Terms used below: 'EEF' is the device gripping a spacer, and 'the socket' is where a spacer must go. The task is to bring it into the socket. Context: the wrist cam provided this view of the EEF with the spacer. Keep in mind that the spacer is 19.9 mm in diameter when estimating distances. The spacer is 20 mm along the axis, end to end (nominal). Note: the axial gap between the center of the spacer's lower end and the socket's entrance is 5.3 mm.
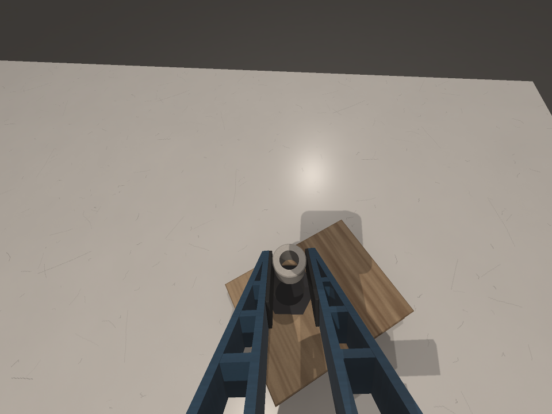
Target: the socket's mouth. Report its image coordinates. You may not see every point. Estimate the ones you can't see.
(288, 288)
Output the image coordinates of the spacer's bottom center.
(289, 268)
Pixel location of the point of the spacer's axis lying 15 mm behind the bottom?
(289, 262)
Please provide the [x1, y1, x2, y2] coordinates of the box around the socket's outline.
[273, 272, 304, 305]
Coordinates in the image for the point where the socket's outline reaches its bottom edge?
(289, 305)
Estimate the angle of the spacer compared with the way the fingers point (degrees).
50 deg
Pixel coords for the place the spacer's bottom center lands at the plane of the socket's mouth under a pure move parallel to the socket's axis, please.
(289, 270)
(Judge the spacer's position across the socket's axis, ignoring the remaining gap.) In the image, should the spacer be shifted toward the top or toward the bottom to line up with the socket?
Toward the bottom
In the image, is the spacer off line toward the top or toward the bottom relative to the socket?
Toward the top
